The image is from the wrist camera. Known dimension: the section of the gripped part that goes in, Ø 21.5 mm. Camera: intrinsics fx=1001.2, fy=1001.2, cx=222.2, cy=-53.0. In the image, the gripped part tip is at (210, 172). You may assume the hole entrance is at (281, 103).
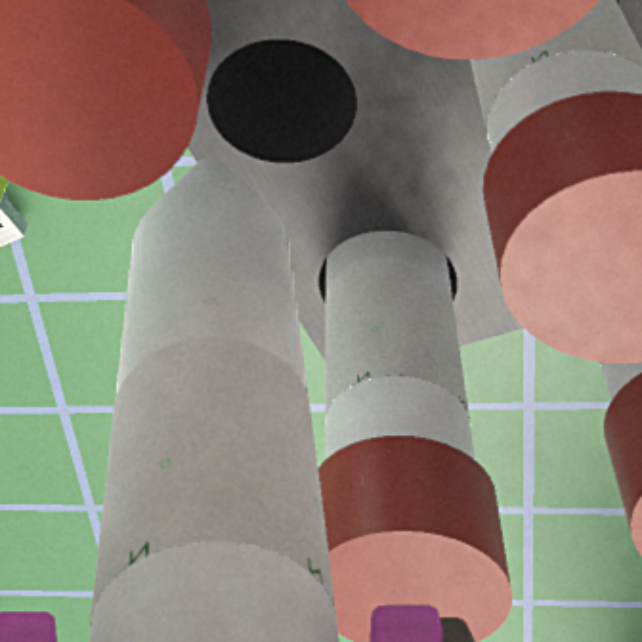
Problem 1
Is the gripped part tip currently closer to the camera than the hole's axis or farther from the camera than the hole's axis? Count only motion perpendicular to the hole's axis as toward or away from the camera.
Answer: farther
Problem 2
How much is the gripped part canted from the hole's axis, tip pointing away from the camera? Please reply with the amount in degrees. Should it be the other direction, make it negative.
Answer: 7
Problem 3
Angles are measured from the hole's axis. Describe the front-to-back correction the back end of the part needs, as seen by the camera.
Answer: Leaning away from the camera
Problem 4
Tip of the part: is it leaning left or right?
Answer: Left.
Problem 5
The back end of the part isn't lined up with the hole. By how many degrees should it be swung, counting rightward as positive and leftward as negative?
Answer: -6°
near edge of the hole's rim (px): (290, 39)
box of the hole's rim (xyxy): [206, 38, 357, 163]
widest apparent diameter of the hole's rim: 150 px
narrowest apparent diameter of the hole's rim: 123 px
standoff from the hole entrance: 11.2 mm
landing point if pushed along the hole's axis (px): (217, 128)
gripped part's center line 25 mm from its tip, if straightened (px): (190, 294)
